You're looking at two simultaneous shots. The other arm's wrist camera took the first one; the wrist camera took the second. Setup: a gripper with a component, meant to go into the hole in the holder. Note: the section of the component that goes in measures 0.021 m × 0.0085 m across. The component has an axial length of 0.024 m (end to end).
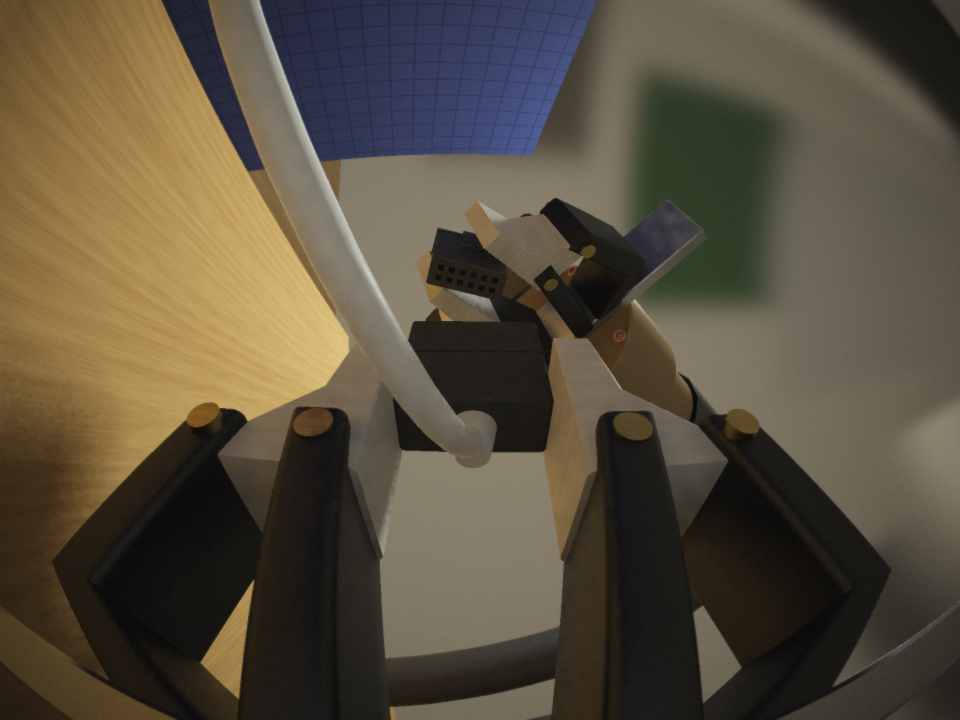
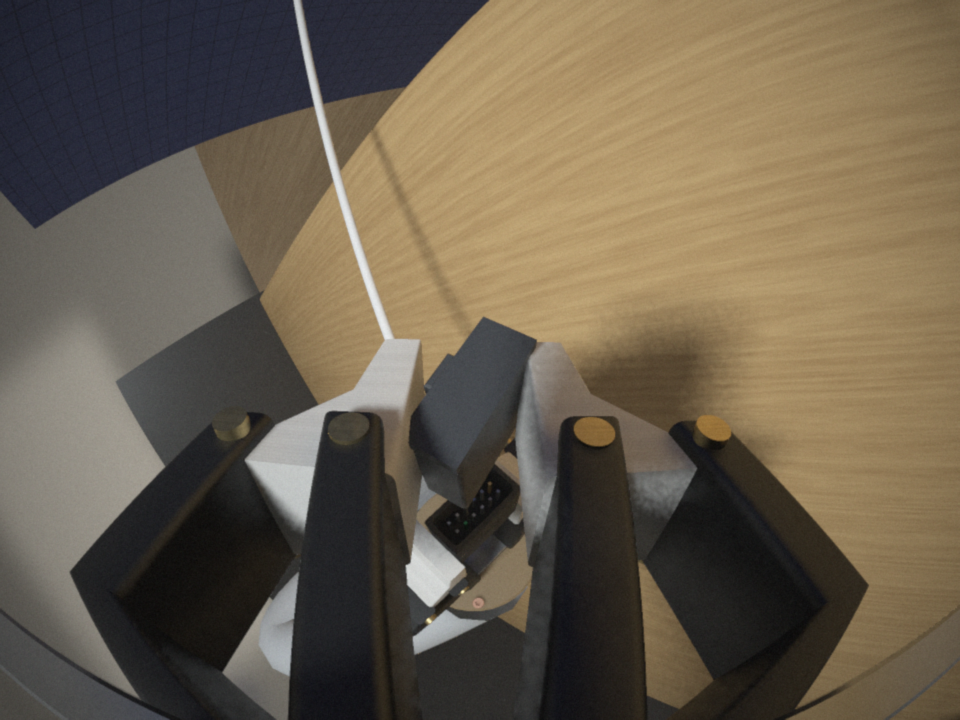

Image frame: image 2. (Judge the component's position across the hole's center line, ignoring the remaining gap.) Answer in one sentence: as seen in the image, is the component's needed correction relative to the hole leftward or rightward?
Its needed correction is leftward.

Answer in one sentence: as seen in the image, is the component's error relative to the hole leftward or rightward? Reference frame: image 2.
Its error is rightward.
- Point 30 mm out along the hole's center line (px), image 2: (470,467)
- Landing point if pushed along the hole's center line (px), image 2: (477,497)
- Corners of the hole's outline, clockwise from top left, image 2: (430,522), (490,465), (515,488), (456,547)
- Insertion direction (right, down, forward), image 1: [0.00, 0.56, -0.83]

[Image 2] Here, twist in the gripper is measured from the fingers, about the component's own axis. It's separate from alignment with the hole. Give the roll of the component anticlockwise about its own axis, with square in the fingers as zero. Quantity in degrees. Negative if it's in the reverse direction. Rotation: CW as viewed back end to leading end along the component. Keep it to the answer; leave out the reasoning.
-29
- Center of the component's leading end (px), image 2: (475,452)
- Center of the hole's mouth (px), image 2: (473,505)

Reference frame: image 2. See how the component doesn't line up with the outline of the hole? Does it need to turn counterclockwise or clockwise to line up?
clockwise

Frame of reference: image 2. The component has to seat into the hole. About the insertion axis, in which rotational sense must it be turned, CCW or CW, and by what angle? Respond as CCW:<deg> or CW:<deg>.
CW:14
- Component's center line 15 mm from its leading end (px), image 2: (473,416)
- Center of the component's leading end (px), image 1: (466,279)
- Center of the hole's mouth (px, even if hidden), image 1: (474,346)
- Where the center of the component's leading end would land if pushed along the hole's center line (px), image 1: (463,342)
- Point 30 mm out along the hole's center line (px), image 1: (474,285)

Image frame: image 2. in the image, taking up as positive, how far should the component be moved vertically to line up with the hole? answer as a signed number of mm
-2.2 mm

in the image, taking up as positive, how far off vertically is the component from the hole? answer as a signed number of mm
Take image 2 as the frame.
+2.2 mm

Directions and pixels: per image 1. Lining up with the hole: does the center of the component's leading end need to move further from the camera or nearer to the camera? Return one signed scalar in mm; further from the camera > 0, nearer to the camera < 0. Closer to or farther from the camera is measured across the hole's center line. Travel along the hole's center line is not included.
0.8
